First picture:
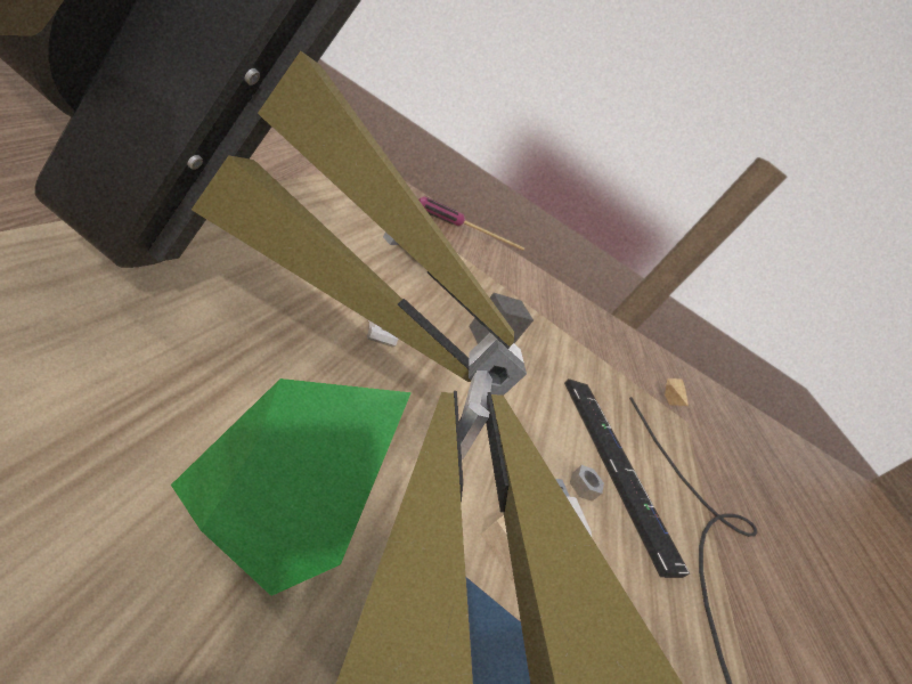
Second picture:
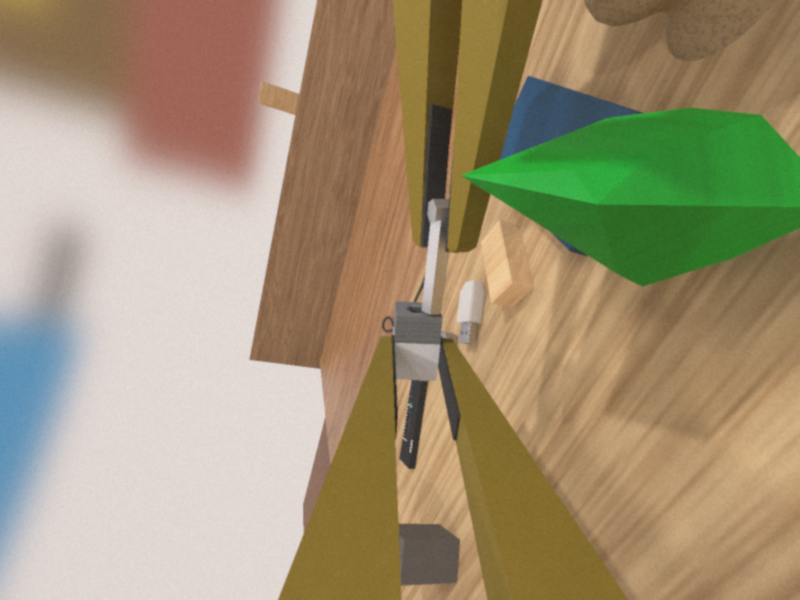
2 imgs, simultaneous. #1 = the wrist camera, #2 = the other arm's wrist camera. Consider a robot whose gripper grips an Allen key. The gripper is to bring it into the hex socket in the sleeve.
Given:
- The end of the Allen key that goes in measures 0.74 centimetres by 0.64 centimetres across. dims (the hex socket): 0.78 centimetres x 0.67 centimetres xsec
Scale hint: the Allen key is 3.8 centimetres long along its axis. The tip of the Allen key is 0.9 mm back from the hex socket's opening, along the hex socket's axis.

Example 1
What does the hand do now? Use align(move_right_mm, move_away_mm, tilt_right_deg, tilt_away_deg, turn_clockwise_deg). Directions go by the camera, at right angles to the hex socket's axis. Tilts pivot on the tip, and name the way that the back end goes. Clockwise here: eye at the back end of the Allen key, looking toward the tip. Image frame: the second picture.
align(-4.7, 3.0, -1, 7, 15)
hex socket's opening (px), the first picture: [497, 375]
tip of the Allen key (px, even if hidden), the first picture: [482, 378]
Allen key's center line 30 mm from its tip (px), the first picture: [474, 414]
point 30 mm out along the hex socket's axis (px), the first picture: [502, 418]
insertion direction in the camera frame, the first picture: [0.01, -0.36, 0.93]
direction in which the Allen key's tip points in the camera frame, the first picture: [0.10, -0.28, 0.96]
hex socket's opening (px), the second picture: [418, 309]
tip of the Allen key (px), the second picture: [431, 310]
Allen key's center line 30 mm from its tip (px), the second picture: [441, 224]
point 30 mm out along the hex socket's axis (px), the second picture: [424, 221]
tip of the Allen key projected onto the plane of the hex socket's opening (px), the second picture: [431, 313]
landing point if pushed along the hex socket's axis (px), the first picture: [482, 377]
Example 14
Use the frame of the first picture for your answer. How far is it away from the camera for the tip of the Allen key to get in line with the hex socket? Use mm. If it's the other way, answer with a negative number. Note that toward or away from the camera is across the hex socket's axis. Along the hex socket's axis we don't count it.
-0.2
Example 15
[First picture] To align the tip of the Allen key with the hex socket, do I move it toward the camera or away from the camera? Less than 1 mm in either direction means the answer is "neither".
neither
